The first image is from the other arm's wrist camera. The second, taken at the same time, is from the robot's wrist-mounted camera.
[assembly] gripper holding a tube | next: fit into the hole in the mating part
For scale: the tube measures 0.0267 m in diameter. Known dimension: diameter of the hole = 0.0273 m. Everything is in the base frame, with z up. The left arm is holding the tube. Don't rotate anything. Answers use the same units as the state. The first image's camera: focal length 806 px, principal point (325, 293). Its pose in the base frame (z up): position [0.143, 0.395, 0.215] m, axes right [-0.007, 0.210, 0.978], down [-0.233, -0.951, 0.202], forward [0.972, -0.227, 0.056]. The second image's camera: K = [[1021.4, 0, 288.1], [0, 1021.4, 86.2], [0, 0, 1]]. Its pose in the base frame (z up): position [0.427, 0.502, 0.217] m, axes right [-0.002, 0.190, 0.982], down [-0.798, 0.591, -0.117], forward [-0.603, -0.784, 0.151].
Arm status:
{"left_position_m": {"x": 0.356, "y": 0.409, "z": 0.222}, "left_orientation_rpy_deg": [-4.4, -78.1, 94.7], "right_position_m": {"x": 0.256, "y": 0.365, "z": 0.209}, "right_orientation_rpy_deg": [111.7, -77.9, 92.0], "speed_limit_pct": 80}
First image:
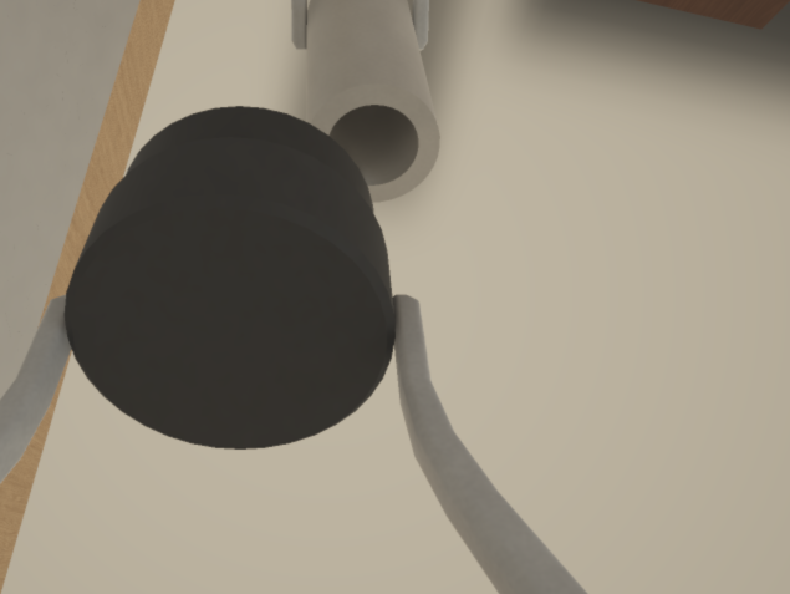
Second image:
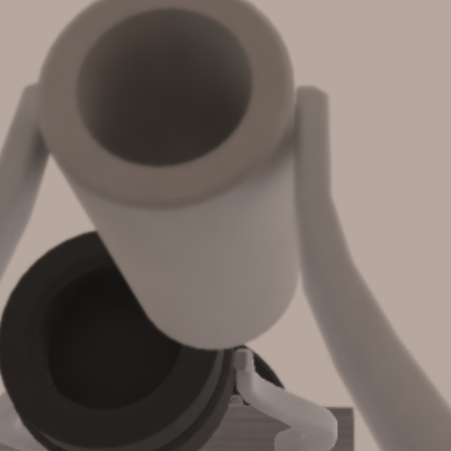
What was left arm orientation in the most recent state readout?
[-4.4, -78.1, 94.7]
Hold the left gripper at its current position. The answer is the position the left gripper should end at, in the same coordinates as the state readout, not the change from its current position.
{"x": 0.356, "y": 0.409, "z": 0.222}
